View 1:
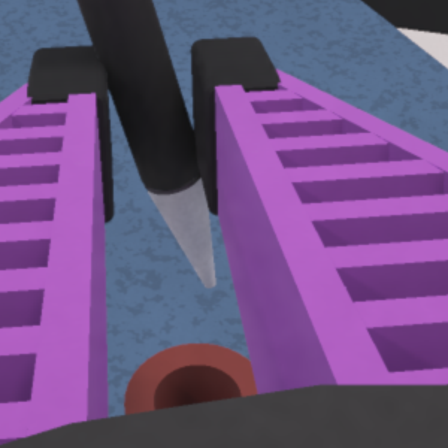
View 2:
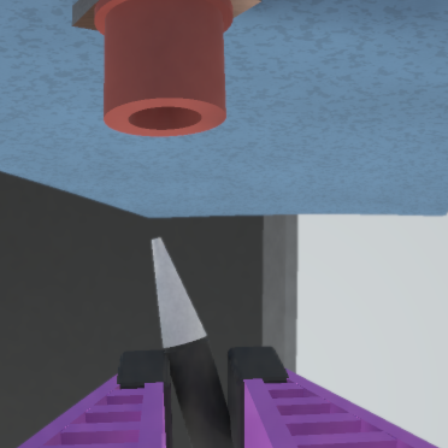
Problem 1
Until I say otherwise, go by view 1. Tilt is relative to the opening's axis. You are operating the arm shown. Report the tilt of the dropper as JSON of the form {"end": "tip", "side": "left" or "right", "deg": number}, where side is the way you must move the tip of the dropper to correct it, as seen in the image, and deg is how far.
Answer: {"end": "tip", "side": "left", "deg": 14}

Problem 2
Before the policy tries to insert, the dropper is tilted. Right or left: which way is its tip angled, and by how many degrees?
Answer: Right, 14 degrees

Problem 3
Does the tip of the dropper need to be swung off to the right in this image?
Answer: No.

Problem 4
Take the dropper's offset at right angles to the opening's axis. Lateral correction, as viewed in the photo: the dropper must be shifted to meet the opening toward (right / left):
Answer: Left

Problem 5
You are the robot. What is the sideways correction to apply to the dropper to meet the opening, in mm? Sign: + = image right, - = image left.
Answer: -2 mm

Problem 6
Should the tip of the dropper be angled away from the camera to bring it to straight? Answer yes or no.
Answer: yes

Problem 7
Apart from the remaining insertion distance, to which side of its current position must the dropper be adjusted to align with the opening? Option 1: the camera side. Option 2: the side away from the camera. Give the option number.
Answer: 1

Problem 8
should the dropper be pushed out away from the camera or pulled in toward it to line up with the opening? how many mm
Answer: pulled in toward the camera, 3 mm

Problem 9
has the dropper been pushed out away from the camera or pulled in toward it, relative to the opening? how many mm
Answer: pushed out away from the camera, 3 mm
